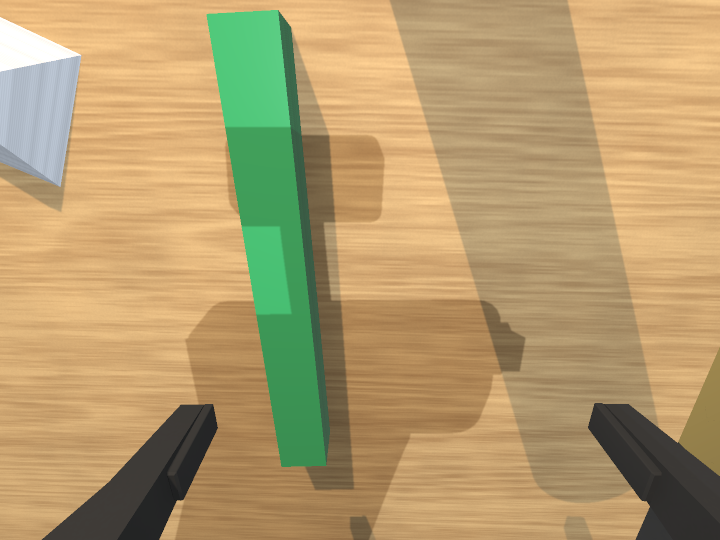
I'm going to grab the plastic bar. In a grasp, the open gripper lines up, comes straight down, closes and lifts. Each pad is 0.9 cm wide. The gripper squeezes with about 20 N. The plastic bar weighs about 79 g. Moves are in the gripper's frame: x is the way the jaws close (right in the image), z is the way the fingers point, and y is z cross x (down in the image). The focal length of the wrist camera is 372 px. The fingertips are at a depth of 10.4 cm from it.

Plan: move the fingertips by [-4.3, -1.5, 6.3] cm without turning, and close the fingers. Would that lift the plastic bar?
Yes.

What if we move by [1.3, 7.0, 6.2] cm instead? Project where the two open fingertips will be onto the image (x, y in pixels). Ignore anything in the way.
[309, 434] and [515, 434]

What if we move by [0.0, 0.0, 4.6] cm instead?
[259, 329] and [523, 328]
